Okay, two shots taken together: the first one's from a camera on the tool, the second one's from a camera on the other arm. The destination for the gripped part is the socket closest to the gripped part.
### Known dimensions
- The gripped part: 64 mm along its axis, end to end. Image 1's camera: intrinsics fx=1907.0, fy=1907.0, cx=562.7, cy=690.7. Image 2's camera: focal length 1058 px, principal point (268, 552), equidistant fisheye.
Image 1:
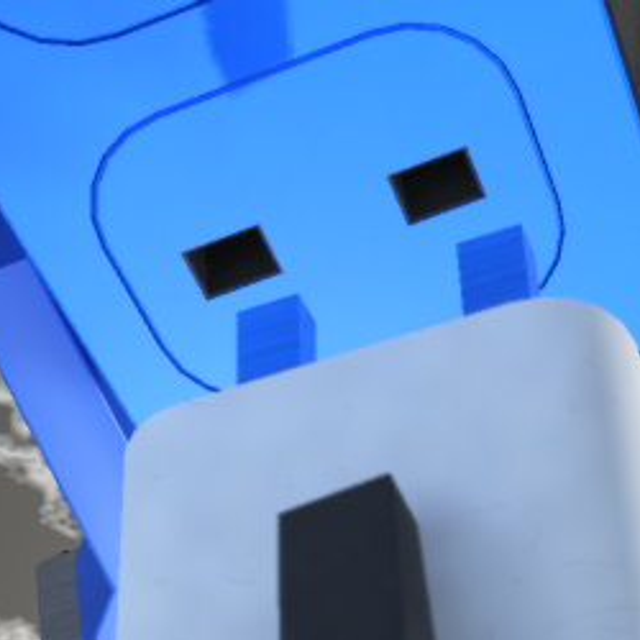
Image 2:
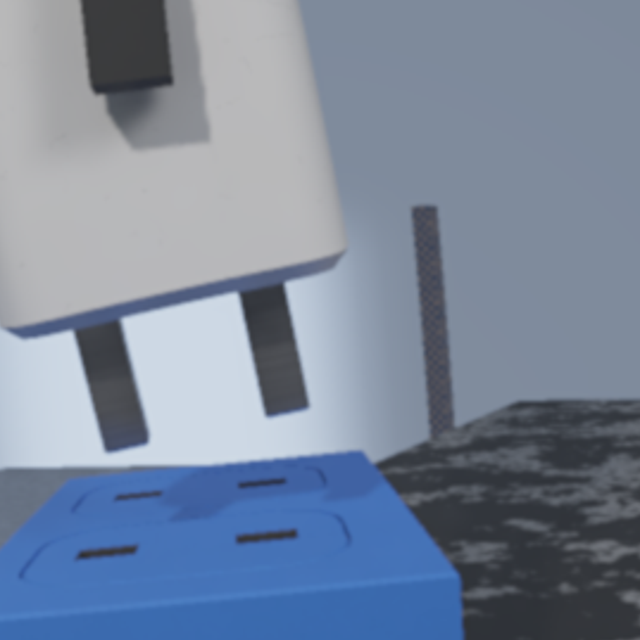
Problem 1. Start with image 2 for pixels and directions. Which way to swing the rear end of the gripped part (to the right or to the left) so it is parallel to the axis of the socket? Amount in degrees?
Right, 7 deg

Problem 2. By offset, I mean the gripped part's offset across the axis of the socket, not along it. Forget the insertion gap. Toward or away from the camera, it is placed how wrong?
Too far away from the camera

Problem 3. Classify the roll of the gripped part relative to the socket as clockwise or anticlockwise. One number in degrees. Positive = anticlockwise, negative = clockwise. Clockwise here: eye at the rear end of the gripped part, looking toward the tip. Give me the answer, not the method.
+1

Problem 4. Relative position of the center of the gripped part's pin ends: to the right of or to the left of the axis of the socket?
Right

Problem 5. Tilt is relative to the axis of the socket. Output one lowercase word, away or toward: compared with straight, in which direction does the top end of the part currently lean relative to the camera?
toward
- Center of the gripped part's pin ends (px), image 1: (384, 279)
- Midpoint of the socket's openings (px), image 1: (334, 225)
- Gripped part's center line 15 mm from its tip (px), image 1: (391, 396)
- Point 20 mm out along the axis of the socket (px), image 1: (351, 339)
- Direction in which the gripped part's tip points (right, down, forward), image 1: [-0.10, -0.82, 0.57]
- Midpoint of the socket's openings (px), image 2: (186, 544)
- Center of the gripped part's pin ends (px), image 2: (207, 429)
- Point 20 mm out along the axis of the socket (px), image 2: (170, 399)
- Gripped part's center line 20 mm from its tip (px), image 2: (174, 286)
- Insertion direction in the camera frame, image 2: [0.10, 0.97, 0.23]
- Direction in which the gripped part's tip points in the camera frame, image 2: [0.20, 0.91, 0.37]
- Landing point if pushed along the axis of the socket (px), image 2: (219, 538)
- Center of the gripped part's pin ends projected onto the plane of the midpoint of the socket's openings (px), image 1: (369, 195)
